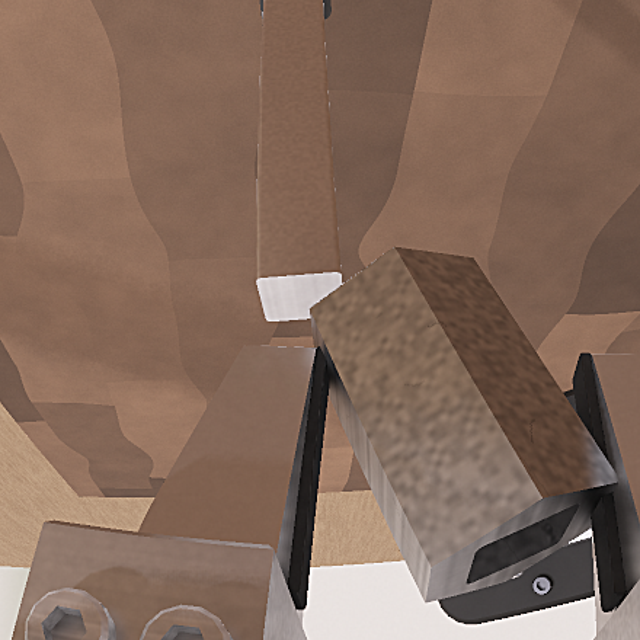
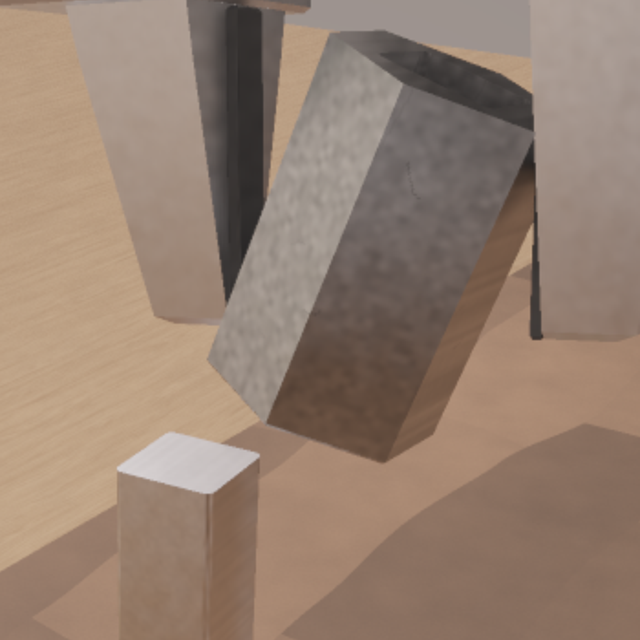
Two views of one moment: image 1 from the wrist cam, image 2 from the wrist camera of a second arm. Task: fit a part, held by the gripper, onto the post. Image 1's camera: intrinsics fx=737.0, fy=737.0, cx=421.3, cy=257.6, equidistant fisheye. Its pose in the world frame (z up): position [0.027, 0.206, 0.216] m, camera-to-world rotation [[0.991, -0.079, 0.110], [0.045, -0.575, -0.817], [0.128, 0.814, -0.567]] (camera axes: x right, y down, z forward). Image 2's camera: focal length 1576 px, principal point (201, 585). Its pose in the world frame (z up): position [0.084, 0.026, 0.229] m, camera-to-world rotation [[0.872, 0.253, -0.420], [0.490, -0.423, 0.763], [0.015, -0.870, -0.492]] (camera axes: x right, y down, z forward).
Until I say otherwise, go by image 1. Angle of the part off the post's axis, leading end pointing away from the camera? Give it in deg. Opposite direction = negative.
8
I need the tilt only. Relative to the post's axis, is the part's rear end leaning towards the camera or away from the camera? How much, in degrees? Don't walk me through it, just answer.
8° towards
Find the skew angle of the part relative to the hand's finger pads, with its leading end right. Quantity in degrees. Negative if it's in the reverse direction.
-25
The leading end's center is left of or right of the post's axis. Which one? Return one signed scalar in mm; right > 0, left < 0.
9.7
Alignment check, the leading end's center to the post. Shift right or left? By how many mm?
9.7 mm left
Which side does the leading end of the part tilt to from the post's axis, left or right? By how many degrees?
17° left
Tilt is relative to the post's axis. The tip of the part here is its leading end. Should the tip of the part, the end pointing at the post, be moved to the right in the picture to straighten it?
Yes
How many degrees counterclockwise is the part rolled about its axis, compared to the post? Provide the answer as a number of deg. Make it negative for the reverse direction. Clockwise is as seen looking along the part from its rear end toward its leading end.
-2
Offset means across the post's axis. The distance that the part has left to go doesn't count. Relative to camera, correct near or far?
Far
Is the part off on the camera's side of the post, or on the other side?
the camera's side
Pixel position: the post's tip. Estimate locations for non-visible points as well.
(302, 298)
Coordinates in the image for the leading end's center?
(392, 312)
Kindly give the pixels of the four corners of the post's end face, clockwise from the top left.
(255, 278), (341, 271), (344, 315), (266, 322)
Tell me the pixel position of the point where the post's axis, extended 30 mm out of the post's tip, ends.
(319, 558)
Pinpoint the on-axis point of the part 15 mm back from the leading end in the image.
(454, 426)
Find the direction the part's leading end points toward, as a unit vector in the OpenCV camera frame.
[-0.41, -0.68, 0.61]
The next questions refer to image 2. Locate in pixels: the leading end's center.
(319, 400)
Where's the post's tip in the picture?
(189, 461)
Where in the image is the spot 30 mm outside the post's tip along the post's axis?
(193, 109)
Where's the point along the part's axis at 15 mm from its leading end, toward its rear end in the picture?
(388, 238)
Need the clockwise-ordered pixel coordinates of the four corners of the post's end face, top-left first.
(113, 469), (169, 431), (262, 454), (210, 495)
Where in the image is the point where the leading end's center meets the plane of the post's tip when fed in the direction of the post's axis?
(316, 464)
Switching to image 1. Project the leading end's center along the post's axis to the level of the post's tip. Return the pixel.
(386, 265)
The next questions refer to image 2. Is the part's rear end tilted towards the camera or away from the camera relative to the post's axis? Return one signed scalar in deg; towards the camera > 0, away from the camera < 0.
1
